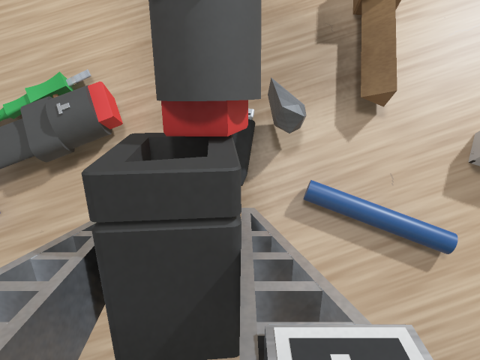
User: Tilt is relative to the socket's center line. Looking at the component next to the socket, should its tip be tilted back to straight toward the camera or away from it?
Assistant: Its tip should be tilted back away from the camera.
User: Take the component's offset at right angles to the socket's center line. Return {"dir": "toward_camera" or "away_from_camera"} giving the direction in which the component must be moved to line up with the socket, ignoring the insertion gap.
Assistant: {"dir": "toward_camera"}
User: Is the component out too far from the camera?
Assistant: Yes
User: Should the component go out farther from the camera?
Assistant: No
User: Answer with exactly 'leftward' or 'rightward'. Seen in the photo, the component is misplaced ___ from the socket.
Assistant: rightward
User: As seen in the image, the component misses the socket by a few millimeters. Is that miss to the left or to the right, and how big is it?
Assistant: To the right, 8 mm
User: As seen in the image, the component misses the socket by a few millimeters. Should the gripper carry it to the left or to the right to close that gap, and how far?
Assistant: To the left, 8 mm
